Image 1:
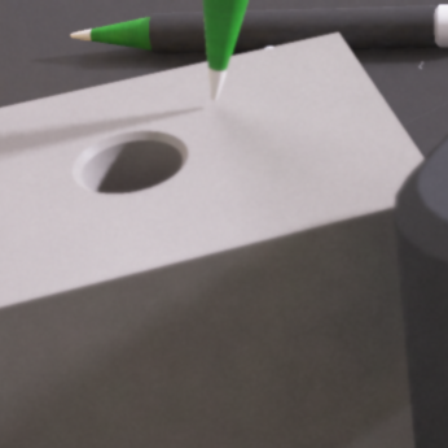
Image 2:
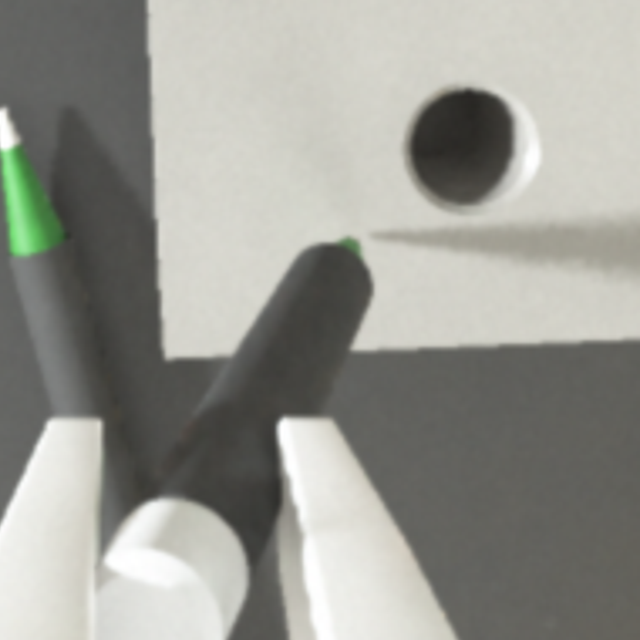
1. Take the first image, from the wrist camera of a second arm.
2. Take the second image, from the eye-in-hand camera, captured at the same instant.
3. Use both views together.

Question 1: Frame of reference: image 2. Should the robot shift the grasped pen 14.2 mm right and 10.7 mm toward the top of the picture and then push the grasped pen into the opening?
Not yet. Tilt the grasped pen's tail end 16° right, pivoting on its leading end. Then make that move, and slide it straight in.
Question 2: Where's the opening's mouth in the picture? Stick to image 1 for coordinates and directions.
[130, 161]
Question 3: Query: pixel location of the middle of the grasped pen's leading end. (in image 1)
[213, 99]
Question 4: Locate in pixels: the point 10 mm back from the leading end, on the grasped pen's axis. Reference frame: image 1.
[220, 37]
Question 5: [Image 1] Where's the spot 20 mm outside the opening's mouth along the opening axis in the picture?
[99, 34]
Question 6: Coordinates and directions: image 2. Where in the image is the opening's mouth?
[470, 148]
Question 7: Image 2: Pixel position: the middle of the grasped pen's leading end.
[355, 237]
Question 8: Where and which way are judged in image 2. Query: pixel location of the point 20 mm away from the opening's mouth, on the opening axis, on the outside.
[508, 183]
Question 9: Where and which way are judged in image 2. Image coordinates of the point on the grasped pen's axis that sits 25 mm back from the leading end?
[324, 296]
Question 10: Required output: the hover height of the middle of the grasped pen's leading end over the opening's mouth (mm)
1.2
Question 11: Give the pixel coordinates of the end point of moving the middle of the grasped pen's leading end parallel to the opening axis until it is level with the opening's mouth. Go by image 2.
[354, 235]
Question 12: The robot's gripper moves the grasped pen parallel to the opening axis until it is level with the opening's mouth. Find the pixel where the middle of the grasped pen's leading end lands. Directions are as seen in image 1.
[215, 105]
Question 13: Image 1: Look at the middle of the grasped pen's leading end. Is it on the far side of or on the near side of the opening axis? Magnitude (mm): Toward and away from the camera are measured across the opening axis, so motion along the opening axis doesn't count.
11.3 mm to the far side
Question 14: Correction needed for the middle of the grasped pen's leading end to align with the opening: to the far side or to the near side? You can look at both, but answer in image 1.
near side
